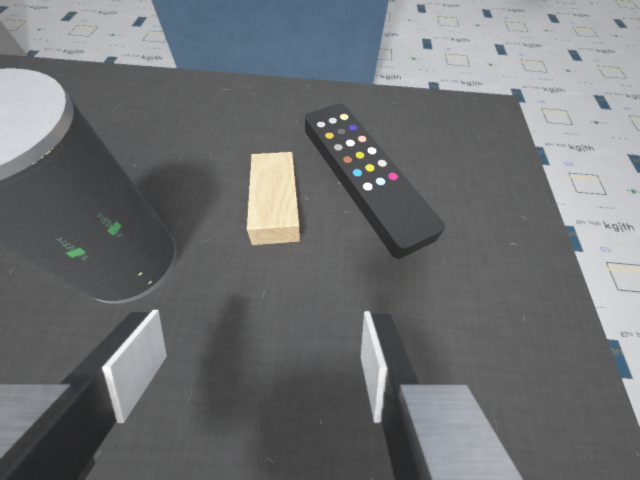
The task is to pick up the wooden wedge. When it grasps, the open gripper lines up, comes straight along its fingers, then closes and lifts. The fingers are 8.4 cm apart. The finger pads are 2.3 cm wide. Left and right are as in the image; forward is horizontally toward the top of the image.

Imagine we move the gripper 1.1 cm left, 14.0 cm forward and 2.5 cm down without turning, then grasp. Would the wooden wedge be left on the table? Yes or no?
Yes

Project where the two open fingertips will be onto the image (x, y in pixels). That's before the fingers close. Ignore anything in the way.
(211, 143) and (329, 146)

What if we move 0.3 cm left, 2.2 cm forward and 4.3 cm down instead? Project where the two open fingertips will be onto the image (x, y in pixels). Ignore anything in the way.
(198, 312) and (343, 314)

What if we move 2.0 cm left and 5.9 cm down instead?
(170, 357) and (314, 358)

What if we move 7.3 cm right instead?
(336, 334) and (530, 335)

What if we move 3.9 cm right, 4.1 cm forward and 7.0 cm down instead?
(277, 298) and (399, 299)
